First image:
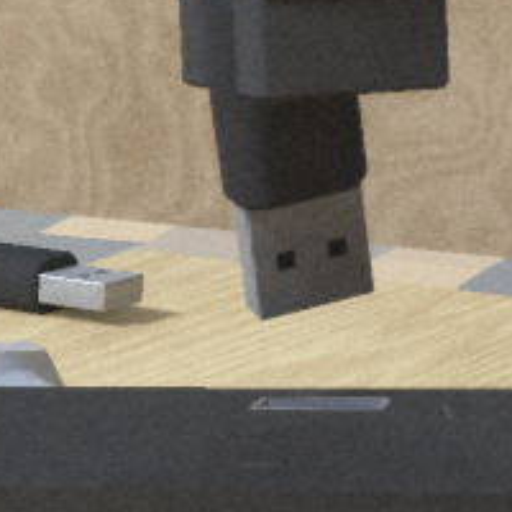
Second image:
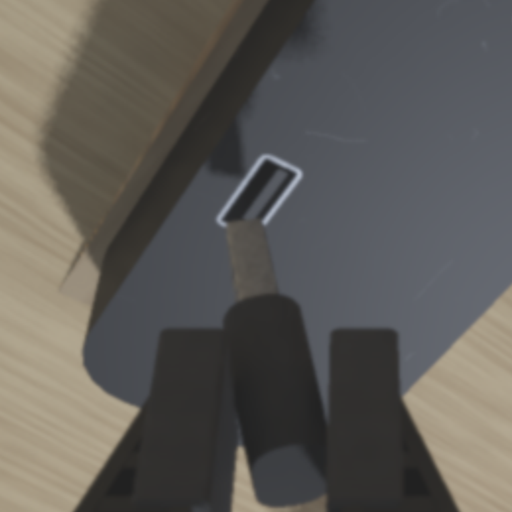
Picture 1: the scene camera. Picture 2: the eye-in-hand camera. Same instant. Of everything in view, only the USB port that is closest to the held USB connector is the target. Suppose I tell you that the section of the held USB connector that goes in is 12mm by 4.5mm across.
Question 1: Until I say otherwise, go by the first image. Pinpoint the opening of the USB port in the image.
[319, 404]
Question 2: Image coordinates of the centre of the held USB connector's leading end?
[310, 300]
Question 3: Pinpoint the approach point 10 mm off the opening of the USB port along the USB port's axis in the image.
[315, 303]
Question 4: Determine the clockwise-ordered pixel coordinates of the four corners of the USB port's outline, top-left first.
[251, 409], [263, 398], [387, 399], [377, 409]
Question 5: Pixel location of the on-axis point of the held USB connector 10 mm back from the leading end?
[298, 205]
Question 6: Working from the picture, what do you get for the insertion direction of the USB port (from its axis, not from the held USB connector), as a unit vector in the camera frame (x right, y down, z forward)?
[0.05, 1.00, 0.08]
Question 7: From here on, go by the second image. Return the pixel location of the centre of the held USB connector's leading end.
[246, 250]
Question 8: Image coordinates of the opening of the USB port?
[258, 197]
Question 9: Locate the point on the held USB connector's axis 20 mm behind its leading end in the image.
[274, 384]
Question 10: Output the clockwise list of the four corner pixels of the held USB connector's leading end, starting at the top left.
[224, 221], [262, 215], [266, 277], [231, 283]
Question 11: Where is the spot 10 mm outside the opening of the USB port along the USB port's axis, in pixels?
[253, 248]
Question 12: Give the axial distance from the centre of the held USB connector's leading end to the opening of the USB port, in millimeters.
10.2
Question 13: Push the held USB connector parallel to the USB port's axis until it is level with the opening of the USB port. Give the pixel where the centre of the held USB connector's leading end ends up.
[251, 198]
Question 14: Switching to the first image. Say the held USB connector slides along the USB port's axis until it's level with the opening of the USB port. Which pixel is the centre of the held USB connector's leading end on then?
[315, 402]
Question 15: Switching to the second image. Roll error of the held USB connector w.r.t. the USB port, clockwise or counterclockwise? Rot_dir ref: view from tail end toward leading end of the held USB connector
counterclockwise
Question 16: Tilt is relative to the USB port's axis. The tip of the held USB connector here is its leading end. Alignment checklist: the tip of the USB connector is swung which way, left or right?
left
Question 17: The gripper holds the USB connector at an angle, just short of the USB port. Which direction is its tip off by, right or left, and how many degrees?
Left, 13 degrees
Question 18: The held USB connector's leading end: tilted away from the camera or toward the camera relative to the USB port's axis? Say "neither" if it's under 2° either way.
toward
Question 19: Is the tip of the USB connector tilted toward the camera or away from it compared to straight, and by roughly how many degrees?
Toward the camera, 7°
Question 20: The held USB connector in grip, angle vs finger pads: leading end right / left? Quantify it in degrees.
12° left
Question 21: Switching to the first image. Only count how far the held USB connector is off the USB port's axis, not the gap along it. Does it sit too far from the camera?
Yes.
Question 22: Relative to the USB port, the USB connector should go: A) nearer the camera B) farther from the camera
A
